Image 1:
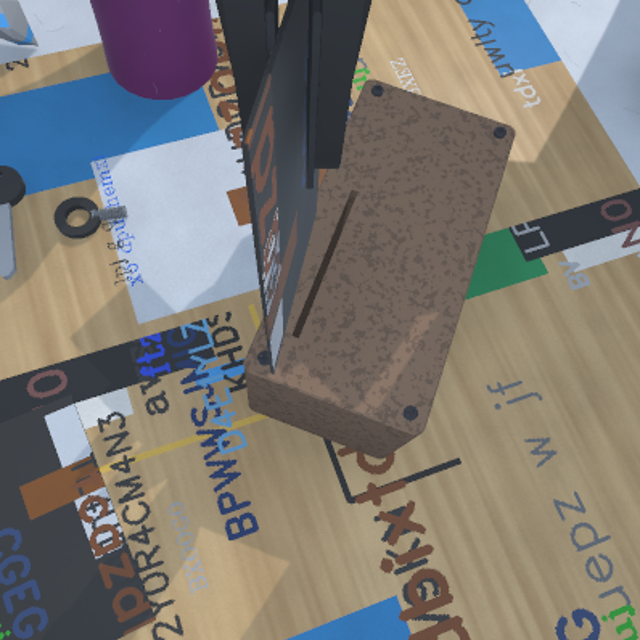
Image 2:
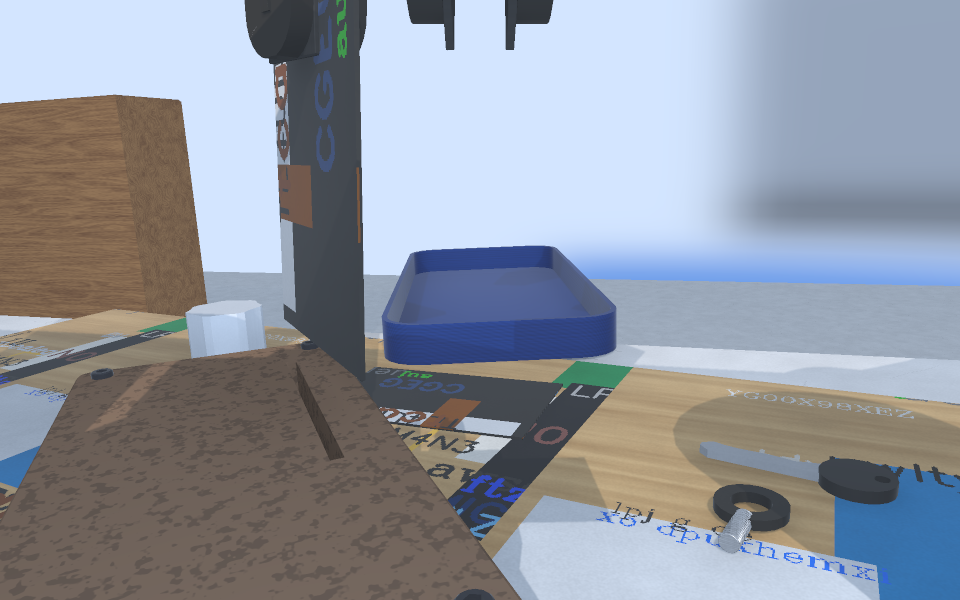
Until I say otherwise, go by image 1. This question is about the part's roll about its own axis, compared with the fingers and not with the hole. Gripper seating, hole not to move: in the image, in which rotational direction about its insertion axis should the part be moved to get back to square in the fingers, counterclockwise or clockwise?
Counterclockwise
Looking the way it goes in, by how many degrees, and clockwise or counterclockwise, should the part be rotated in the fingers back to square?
It should be rotated 13.3° counterclockwise back to square.
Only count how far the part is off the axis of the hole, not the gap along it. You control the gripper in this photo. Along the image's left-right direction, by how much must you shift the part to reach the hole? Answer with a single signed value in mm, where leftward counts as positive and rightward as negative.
-7.9 mm
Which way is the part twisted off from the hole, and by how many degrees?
Counterclockwise, 7.4°
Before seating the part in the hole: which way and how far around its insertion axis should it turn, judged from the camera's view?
clockwise 7.4°
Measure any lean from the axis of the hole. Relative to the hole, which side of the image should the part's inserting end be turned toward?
Left
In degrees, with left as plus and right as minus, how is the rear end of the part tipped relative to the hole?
+3.2°
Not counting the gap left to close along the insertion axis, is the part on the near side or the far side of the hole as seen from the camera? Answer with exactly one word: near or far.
near
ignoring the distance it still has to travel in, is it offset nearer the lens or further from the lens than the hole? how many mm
nearer the lens, 14.8 mm
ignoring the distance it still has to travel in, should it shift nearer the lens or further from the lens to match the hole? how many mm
further from the lens, 14.8 mm
